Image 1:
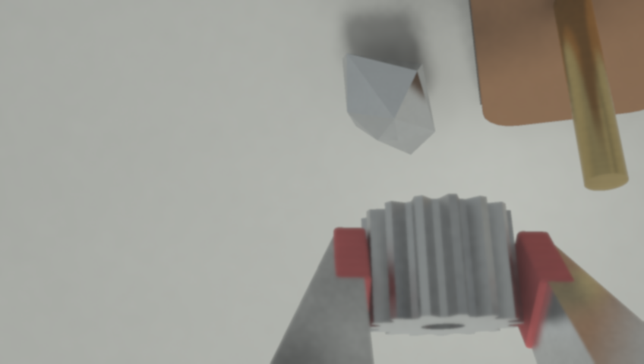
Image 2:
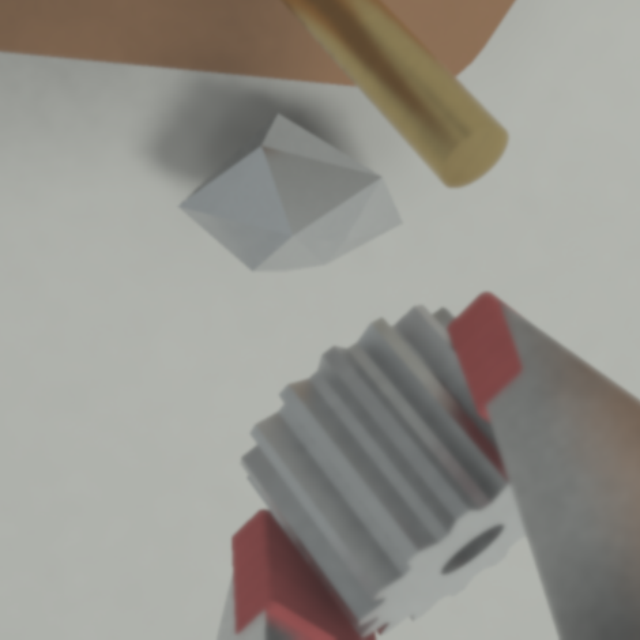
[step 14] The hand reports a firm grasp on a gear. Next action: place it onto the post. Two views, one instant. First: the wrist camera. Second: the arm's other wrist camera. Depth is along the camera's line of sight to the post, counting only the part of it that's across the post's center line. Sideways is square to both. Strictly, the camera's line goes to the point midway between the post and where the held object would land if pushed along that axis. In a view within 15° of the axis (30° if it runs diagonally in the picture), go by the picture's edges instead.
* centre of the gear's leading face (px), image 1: [434, 217]
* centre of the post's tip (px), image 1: [606, 182]
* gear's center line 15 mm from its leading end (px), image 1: [440, 289]
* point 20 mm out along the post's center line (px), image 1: [625, 283]
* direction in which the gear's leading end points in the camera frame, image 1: [-0.01, -0.94, 0.35]
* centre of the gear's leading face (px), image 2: [349, 397]
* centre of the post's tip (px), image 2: [474, 157]
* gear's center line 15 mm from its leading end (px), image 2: [430, 497]
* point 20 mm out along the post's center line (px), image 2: [604, 297]
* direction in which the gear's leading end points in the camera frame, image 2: [-0.53, -0.70, 0.48]
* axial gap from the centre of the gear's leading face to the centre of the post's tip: 3.0 mm
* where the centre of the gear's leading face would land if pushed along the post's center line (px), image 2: [336, 378]
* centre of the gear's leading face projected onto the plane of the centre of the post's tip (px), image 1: [433, 204]
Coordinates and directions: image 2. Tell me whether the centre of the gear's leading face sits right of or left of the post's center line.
left
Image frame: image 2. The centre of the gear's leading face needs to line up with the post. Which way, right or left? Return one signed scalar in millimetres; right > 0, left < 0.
26.5
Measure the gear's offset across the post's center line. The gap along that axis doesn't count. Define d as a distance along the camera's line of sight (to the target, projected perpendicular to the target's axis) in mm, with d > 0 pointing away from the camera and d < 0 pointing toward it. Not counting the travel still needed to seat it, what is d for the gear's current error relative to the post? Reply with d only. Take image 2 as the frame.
20.7
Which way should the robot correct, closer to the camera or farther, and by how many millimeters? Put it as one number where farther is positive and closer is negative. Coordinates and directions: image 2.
-20.7 mm
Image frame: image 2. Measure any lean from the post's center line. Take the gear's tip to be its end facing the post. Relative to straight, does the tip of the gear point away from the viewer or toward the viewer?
toward
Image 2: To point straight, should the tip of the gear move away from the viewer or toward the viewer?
away
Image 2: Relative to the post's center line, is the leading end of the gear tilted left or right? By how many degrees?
3° left
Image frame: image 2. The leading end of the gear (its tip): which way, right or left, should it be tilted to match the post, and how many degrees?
Right, 3°
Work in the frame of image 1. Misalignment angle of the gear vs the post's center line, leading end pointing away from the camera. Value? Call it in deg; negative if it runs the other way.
-5
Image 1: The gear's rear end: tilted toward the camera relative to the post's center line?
no
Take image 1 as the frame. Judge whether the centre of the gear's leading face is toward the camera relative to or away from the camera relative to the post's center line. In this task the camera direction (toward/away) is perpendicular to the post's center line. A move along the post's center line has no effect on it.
away
